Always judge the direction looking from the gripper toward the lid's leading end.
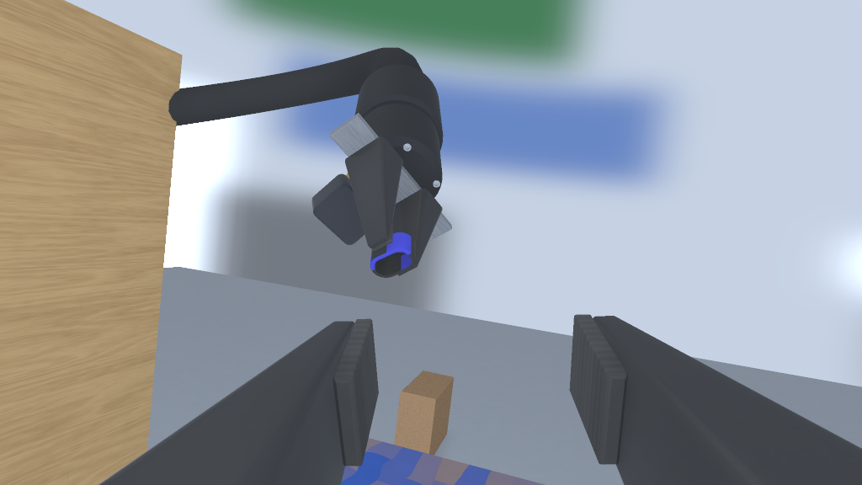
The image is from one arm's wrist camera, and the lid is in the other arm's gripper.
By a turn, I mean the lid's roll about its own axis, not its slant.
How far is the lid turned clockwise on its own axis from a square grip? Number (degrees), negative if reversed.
-5
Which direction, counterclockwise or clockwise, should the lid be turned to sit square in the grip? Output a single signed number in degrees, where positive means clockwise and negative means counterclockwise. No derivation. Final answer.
5
